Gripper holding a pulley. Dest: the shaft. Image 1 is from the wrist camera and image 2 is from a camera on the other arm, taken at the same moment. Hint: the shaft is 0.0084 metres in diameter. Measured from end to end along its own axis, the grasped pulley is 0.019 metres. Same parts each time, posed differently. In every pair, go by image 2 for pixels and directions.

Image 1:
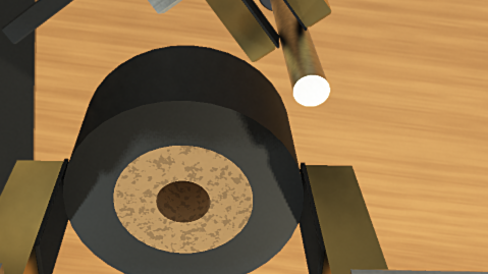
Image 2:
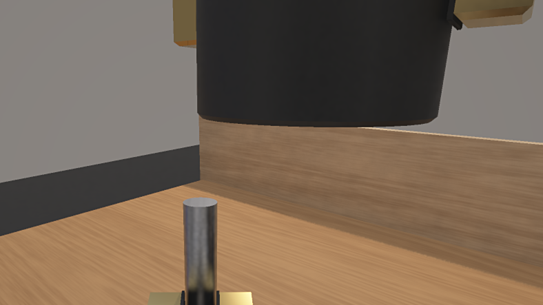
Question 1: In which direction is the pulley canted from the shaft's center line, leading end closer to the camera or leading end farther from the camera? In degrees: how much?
0 degrees
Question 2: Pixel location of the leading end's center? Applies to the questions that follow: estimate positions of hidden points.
[308, 117]

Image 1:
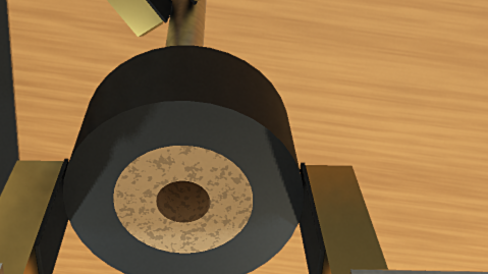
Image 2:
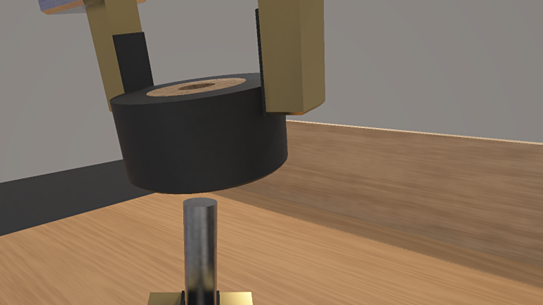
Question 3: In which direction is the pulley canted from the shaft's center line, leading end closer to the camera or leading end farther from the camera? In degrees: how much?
Farther, 7 degrees
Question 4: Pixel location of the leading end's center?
[207, 164]

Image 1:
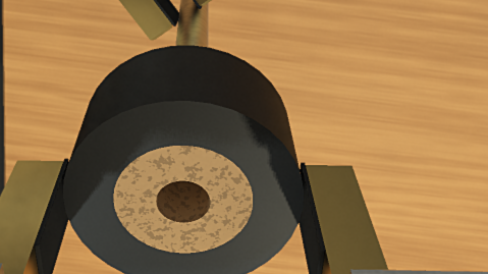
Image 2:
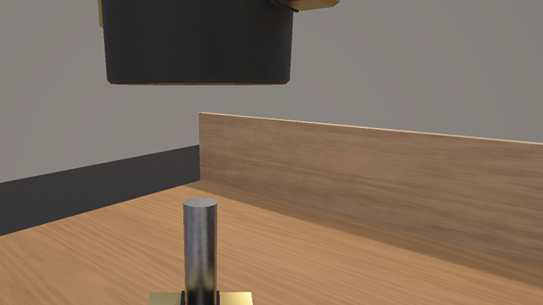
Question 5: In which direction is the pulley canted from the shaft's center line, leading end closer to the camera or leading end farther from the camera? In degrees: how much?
0 degrees
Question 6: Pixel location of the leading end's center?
[199, 84]

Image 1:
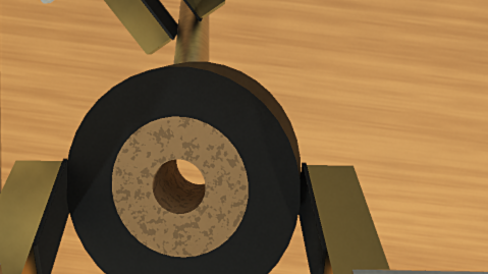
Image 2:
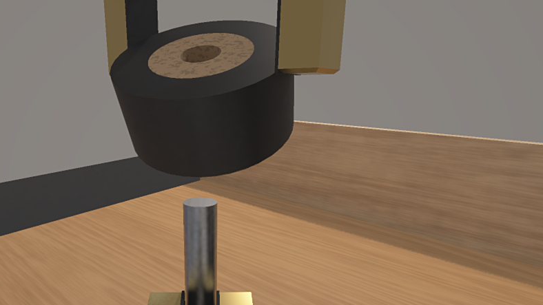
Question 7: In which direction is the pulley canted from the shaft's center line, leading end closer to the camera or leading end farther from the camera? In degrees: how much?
Farther, 27 degrees
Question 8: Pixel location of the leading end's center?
[212, 128]

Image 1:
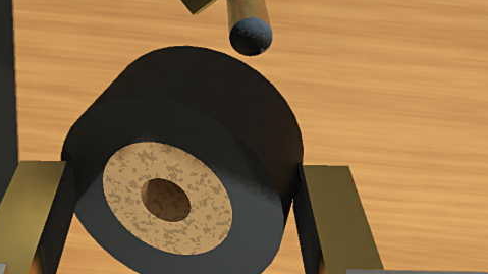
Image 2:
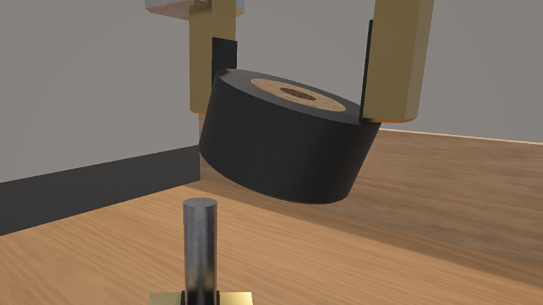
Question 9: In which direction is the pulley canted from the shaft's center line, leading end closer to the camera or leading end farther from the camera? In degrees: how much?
Farther, 11 degrees
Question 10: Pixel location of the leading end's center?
[272, 166]

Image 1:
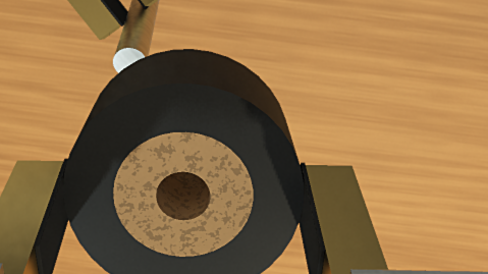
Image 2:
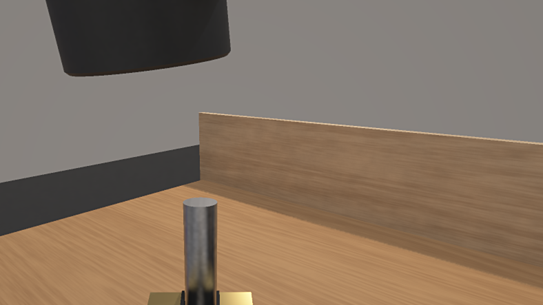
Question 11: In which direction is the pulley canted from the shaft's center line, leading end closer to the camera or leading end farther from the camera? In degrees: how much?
Farther, 8 degrees
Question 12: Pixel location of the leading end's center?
[149, 63]
